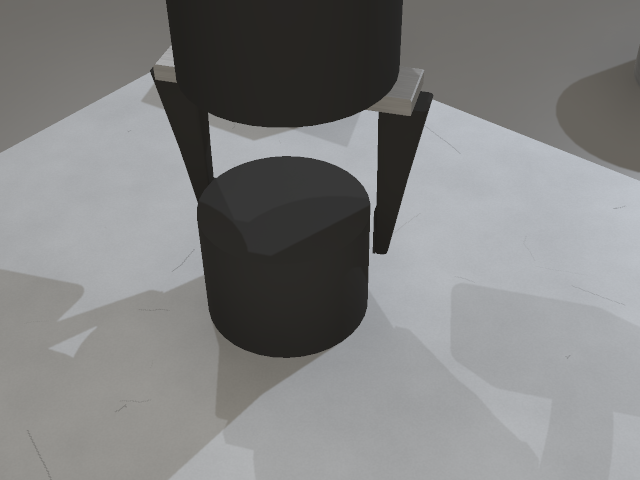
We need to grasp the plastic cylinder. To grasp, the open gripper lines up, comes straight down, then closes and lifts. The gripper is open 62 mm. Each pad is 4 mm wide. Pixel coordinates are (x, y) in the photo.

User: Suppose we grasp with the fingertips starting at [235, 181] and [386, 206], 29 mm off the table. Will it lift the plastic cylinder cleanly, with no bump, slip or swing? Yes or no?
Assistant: No
